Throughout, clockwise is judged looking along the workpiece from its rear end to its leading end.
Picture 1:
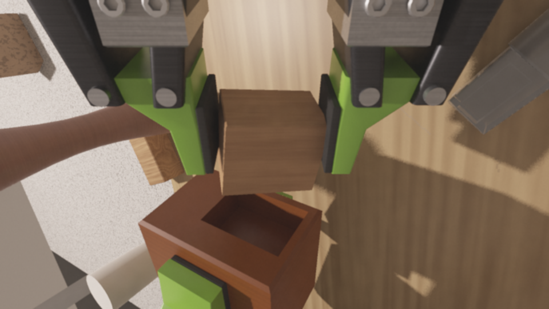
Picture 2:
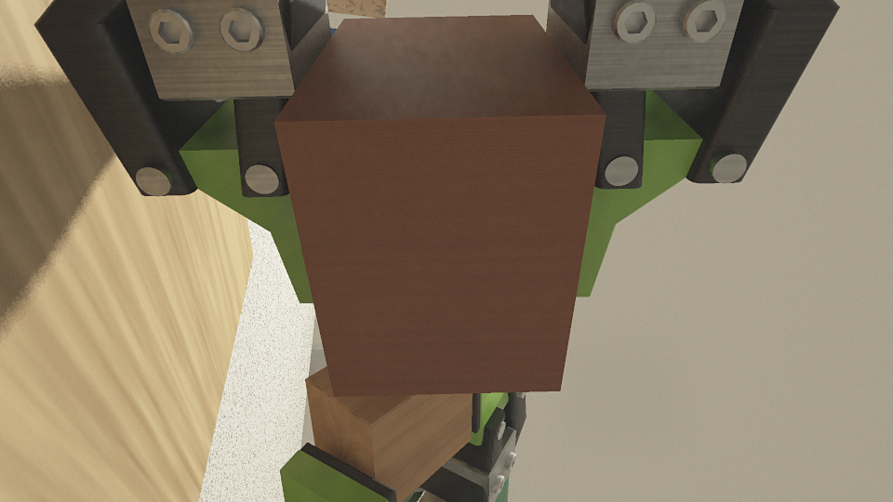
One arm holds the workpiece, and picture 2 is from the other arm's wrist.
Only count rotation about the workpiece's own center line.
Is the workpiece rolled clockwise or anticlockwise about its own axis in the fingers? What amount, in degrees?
11° anticlockwise
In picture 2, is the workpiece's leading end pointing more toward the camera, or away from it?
toward
